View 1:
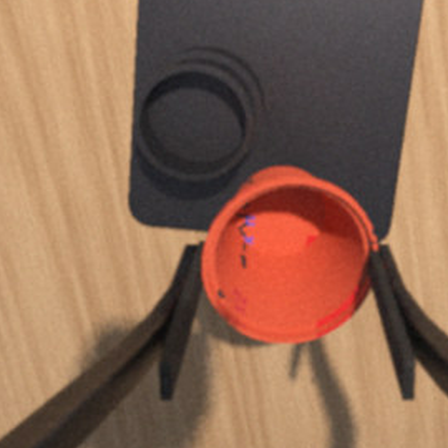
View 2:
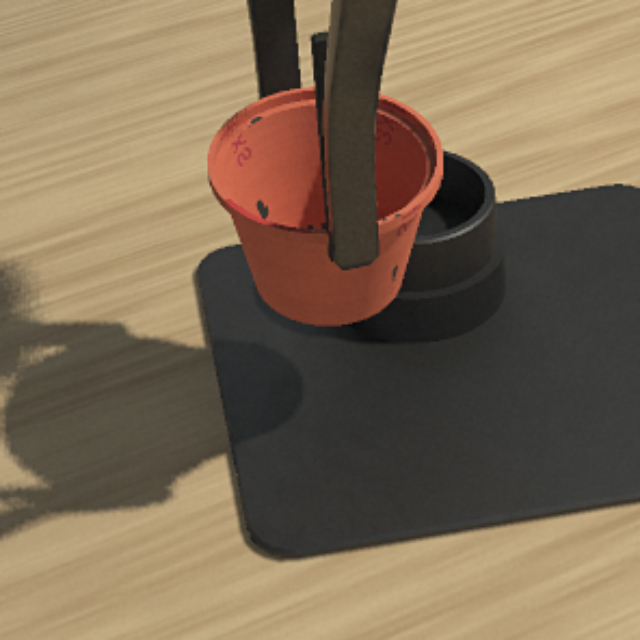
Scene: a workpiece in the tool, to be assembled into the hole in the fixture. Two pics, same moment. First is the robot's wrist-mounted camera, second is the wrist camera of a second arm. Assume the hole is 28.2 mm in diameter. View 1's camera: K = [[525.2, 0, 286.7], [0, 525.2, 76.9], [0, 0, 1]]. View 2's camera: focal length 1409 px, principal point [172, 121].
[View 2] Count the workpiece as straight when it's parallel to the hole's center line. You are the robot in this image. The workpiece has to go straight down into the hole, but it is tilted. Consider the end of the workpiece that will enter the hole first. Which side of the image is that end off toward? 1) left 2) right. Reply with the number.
1

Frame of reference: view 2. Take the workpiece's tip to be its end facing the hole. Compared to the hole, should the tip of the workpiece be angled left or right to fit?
Right.

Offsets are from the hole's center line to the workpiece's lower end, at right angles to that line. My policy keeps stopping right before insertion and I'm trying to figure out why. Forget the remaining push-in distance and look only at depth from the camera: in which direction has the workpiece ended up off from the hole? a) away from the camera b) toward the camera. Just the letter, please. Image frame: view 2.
b

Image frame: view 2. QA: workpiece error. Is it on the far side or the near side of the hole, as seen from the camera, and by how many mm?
Near side, 29 mm

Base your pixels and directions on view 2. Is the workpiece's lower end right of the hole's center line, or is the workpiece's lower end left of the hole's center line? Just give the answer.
left

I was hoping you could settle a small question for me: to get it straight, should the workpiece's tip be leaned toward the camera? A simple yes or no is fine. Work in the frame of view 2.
Yes

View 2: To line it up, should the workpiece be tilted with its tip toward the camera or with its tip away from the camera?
Tilt it 5° with its tip toward the camera.
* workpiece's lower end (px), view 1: [280, 212]
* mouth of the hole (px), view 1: [193, 123]
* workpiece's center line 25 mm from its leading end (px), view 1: [291, 261]
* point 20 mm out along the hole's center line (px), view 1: [177, 147]
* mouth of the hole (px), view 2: [409, 192]
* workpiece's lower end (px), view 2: [328, 272]
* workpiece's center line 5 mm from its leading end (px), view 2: [327, 251]
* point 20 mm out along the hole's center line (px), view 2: [406, 102]
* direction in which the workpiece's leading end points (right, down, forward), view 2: [0.09, 0.79, 0.60]
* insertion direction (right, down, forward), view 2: [0.12, 0.84, 0.52]
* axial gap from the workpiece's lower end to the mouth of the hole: 4 mm
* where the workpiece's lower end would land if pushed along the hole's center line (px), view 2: [329, 290]
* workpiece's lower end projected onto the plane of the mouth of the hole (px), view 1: [281, 206]
